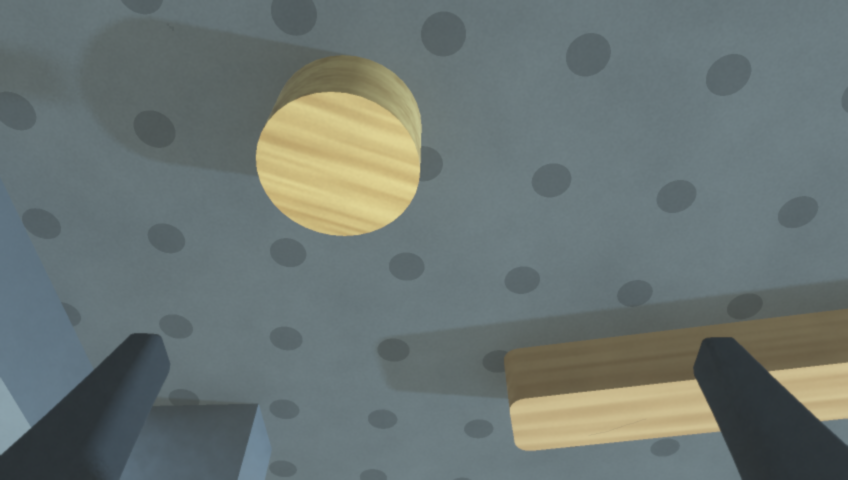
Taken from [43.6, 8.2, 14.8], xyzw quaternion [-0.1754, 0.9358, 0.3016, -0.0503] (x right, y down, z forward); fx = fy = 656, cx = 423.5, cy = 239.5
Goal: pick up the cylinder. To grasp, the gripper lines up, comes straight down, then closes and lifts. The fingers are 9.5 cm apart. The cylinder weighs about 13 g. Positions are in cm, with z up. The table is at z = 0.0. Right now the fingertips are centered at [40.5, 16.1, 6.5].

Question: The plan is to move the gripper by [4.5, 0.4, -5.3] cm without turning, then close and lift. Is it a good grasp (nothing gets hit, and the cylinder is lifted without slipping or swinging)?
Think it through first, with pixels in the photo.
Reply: Open fingertips: [45, 151] and [449, 152]
Their height above the table: 1.2 cm
Way in: clear.
The fingers overlap it by 1.0 cm from their tips.
Width at the pads: 3.5 cm
Once gripped, the pads press on it head-on.
Weight: about 13 g
Center of mass: [343, 146], 0.1 cm horizontally from the middle of where it's gripped
The pads can hold that.
Answer: Yes.
